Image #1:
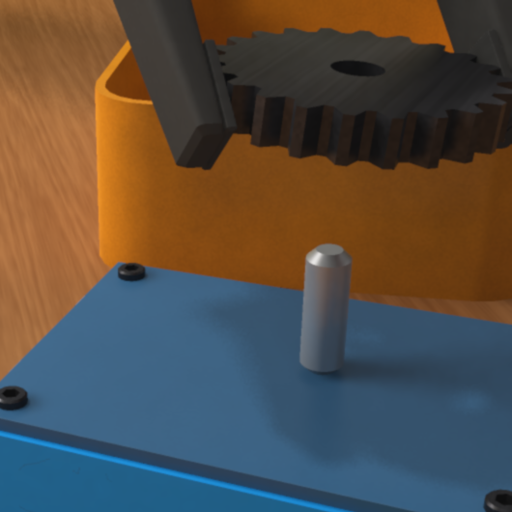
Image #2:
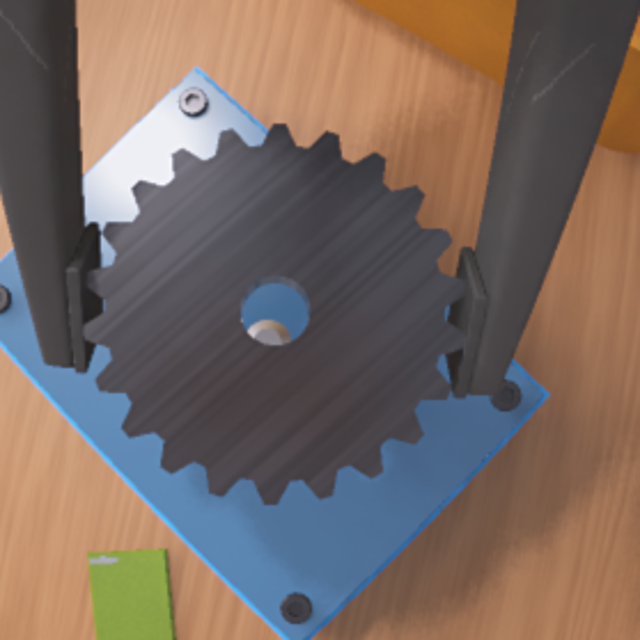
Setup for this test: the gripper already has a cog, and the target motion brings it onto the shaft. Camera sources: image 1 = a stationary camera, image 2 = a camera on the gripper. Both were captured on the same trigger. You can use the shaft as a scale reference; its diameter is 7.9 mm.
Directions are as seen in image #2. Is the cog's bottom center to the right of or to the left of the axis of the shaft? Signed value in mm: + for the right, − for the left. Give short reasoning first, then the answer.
Bottom at [275, 315], shaft at [266, 342]
Gap along the axis ≈ 23.4 mm
Pushed straight on, it lands at [285, 334]
Its miss has a component of 18.1 px to the right
Scale that way ≈ 6.16 px/mm
Offset = 18.1 / 6.16 = 2.9 mm
Final answer: 2.9
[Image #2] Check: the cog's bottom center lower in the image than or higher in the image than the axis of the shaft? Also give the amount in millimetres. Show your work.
Bottom at [275, 315], shaft at [266, 342]
Gap along the axis ≈ 23.4 mm
Pushed straight on, it lands at [285, 334]
Its miss has a component of 8.5 px toward the top of the picture
Scale that way ≈ 6.12 px/mm
Offset = 8.5 / 6.12 = 1.4 mm
Final answer: 1.4 mm higher
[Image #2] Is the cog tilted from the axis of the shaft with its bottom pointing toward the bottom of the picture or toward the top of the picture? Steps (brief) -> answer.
Bottom at [275, 315]
10 mm back along its center line: [275, 308]
If it were straight, that would be at [269, 305]
The difference has a component of 3.2 px toward the bottom of the picture
At about 7.93 px/mm, that's 3.2 / 7.93 = 0.4 mm
Its top leans asin(0.4 / 10) = 2° that way, so its bottom points toward the top of the picture
Final answer: up
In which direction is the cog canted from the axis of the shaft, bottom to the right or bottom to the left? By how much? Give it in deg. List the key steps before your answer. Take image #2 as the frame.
Bottom at [275, 315]
10 mm back along its center line: [275, 308]
If it were straight, that would be at [269, 305]
The difference has a component of 6.0 px to the right
At about 8.02 px/mm, that's 6.0 / 8.02 = 0.7 mm
Its top leans asin(0.7 / 10) = 4° that way, so its bottom points to the left
Final answer: 4° left
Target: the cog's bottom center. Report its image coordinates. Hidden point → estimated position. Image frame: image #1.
[350, 115]
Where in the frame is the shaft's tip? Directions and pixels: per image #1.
[329, 249]
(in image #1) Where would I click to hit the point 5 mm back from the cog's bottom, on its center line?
[355, 85]
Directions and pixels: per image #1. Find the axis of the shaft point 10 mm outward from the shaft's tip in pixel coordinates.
[333, 195]
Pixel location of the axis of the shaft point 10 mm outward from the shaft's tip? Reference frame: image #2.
[261, 336]
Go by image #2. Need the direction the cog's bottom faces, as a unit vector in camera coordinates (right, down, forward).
[0.01, 0.12, 0.99]
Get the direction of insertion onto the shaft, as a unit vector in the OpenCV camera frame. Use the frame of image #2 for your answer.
[0.08, 0.16, 0.98]
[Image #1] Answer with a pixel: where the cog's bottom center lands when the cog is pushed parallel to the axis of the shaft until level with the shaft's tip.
[340, 243]
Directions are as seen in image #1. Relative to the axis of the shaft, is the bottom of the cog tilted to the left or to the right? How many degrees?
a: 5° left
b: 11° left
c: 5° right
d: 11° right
a
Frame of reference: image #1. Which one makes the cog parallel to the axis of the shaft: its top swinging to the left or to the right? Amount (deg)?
5° left
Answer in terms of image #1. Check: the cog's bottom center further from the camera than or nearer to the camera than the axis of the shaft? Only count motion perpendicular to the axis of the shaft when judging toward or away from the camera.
further
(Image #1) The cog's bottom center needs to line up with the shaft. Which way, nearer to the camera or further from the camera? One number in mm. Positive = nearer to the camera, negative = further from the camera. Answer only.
2.7
